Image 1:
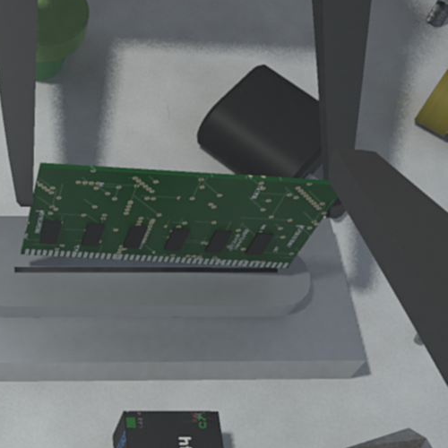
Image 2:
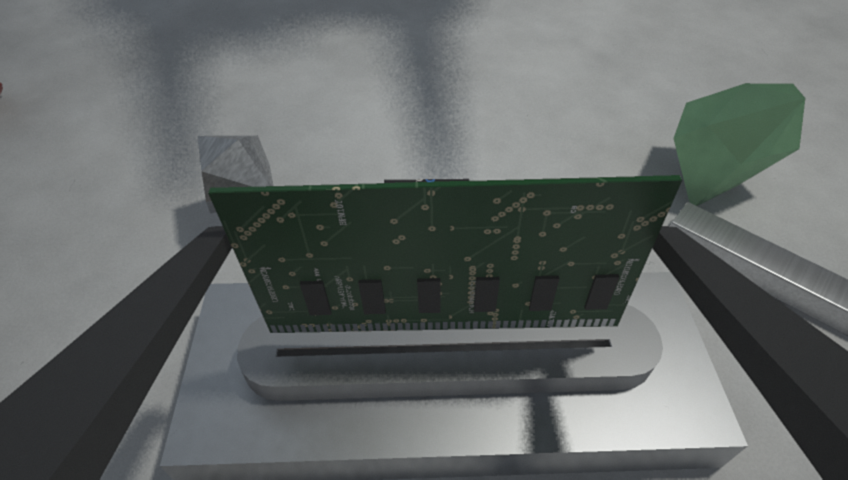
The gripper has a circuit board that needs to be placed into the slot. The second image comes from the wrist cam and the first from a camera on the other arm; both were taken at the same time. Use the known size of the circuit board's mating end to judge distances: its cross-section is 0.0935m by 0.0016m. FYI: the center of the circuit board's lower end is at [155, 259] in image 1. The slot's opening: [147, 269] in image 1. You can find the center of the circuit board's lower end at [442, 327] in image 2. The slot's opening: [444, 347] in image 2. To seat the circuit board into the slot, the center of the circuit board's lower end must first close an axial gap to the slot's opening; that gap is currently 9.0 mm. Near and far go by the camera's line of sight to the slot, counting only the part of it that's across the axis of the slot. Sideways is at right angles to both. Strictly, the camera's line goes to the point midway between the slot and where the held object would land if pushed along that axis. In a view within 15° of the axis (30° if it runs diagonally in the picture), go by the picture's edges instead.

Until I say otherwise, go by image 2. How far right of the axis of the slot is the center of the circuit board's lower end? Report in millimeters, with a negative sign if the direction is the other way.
-1.1

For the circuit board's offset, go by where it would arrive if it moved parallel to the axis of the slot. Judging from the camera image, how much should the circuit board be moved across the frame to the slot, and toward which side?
1.1 mm toward the right

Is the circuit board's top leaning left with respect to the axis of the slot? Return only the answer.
yes

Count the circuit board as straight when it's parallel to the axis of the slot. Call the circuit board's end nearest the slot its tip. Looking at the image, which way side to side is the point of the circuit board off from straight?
Right

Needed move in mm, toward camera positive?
0.9 mm

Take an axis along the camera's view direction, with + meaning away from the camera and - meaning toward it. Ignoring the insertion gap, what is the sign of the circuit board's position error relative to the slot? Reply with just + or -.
+
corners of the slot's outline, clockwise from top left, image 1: [19, 266], [272, 266], [273, 272], [20, 272]
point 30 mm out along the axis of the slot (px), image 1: [163, 225]
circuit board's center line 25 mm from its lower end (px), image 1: [172, 222]
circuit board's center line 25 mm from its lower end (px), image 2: [442, 271]
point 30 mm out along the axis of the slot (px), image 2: [450, 284]
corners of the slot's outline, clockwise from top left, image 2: [284, 349], [602, 339], [604, 346], [283, 355]
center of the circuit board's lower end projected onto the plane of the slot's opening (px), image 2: [441, 344]
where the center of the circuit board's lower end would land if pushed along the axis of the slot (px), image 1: [150, 272]
